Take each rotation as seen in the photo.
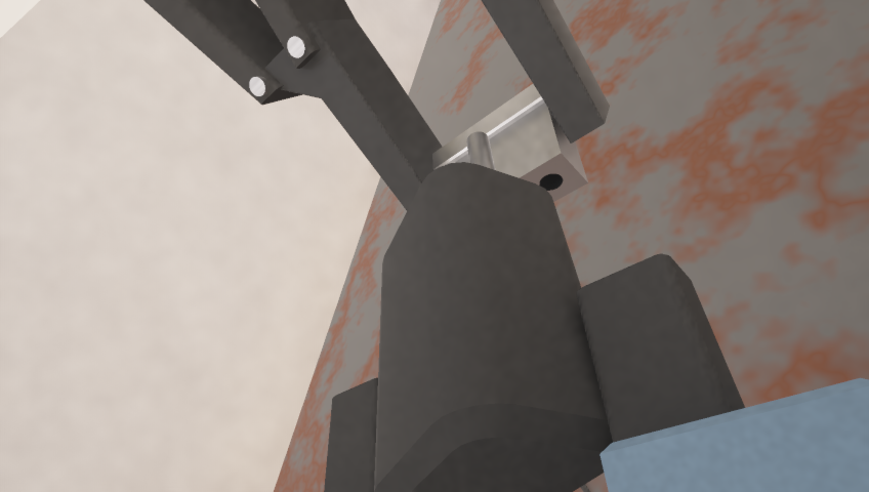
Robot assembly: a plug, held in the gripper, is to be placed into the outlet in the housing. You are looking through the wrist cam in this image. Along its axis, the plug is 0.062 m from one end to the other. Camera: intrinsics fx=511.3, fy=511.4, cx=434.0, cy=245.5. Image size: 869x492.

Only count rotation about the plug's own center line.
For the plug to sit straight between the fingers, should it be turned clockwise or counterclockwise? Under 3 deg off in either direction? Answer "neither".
clockwise
